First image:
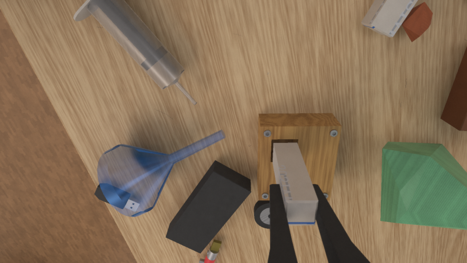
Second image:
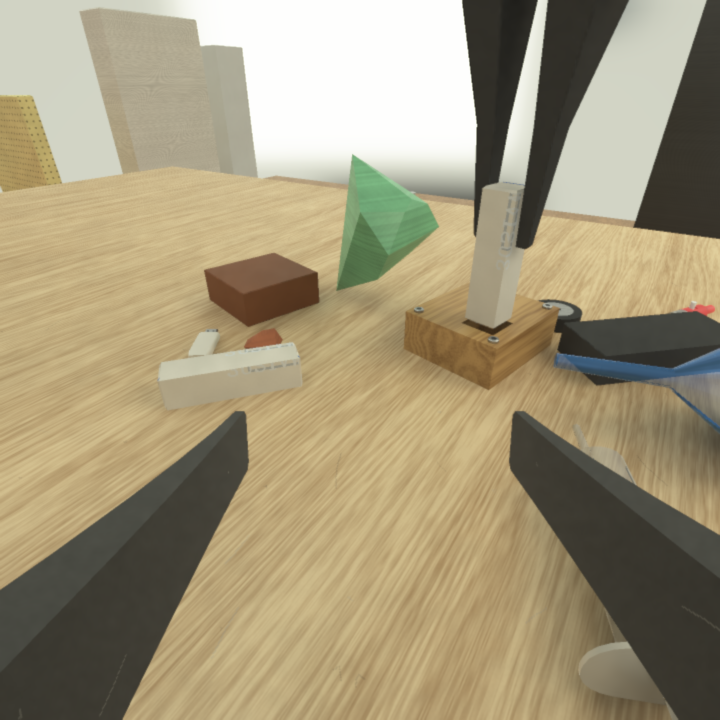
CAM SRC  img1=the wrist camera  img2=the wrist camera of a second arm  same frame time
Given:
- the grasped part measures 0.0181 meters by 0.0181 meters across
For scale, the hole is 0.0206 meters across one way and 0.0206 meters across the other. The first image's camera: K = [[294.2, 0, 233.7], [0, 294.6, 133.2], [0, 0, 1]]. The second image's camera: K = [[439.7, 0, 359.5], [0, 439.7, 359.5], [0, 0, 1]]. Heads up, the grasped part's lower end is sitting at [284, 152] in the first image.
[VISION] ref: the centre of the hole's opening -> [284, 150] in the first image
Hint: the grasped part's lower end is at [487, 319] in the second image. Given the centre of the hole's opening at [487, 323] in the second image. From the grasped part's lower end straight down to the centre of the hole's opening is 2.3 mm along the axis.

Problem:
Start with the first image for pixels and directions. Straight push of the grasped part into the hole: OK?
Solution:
Yes. It's lined up and straight, so push it straight in.
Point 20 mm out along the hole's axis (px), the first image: [287, 164]
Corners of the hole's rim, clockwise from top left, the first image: [271, 139], [298, 139], [296, 162], [270, 162]
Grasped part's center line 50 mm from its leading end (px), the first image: [294, 191]
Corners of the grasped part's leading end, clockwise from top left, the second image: [467, 319], [483, 310], [508, 319], [492, 328]
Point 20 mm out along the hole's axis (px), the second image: [492, 289]
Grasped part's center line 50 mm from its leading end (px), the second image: [502, 229]
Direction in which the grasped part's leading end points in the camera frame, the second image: [0.00, 0.85, 0.53]
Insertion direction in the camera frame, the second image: [0.00, 0.85, 0.53]
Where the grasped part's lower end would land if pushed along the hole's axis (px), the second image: [487, 323]
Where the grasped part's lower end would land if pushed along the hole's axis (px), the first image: [284, 150]
